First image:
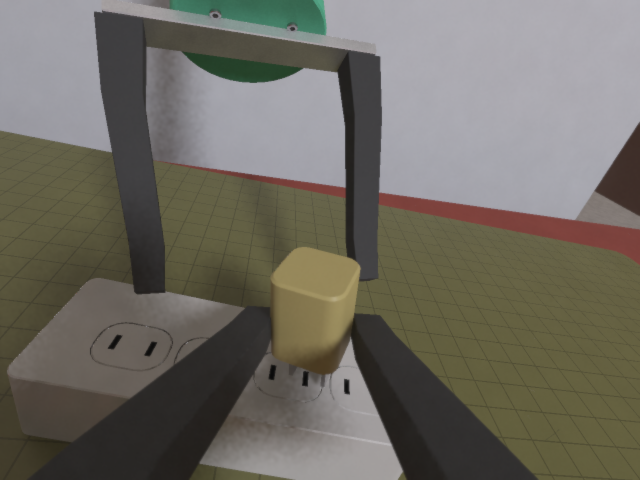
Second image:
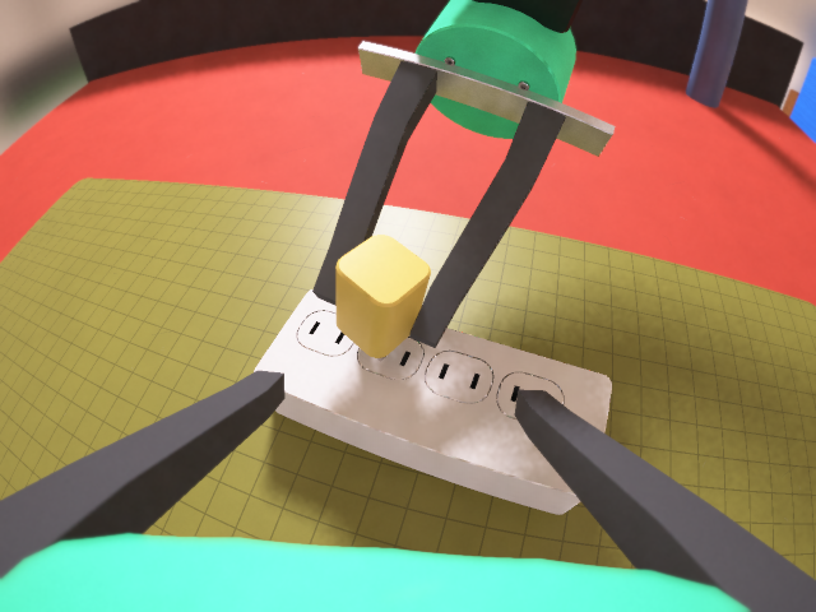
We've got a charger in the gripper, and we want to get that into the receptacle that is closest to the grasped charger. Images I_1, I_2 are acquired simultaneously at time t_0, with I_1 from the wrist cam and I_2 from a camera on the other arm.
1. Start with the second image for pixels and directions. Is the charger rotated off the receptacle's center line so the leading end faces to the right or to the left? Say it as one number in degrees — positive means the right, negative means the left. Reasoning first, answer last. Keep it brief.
Leading end at [372, 346]
30 mm back along its center line: [379, 302]
If it were straight, that would be at [364, 297]
The difference has a component of 13.5 px to the right
At about 2.92 px/mm, that's 13.5 / 2.92 = 4.6 mm
Its top leans asin(4.6 / 30) = 9° that way, so its leading end points to the left
Final answer: -9
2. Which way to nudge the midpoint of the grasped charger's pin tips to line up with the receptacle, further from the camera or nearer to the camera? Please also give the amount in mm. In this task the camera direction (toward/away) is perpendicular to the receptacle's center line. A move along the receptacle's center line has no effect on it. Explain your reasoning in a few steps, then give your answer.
The second image: leading end at [372, 346], receptacle at [390, 353]
The first image: leading end at [309, 375], receptacle at [289, 375]
Let g be the gap along the axis, d the offset away from the second image's camera, and s the offset to the right in the second image
s ≈ -6.5 mm
In the second image it looks 3.8 mm out along the axis: 0.55 g + 0.84 d + 0.03 s = 3.8
In the first image it looks 2.2 mm out along the axis: 0.65 g - 0.6 d - 0.47 s = 2.2
Solving: g = 1.9 mm, d = 3.5 mm
Final answer: Nearer, 3.5 mm
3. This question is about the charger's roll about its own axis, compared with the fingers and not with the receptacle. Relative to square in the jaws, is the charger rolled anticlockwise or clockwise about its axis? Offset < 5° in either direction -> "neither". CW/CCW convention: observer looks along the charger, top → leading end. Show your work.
Across its leading end, its midline runs from [360, 335] to [385, 357]
Square in the fingers, that would run from [356, 339] to [389, 353]
So it's rolled about 19° clockwise
Final answer: Clockwise
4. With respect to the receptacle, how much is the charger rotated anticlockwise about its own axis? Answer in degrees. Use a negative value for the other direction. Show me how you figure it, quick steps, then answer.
Across its leading end, its midline runs from [360, 335] to [385, 357]
Matched to the receptacle, that would run from [356, 339] to [389, 353]
So it's rolled about 19° clockwise
Final answer: -19
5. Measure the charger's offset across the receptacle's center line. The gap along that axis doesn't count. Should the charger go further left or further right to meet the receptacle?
right
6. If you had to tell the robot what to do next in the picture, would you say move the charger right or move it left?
I'd say move it right.
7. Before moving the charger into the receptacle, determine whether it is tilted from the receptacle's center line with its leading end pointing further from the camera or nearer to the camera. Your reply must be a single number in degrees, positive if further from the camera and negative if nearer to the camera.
5
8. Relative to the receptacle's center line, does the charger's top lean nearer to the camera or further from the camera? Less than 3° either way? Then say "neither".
Nearer
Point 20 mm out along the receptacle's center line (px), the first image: [300, 337]
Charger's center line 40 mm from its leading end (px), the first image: [315, 291]
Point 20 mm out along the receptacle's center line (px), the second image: [387, 323]
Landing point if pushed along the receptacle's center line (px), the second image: [373, 348]
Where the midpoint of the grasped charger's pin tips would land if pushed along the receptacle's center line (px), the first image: [308, 378]
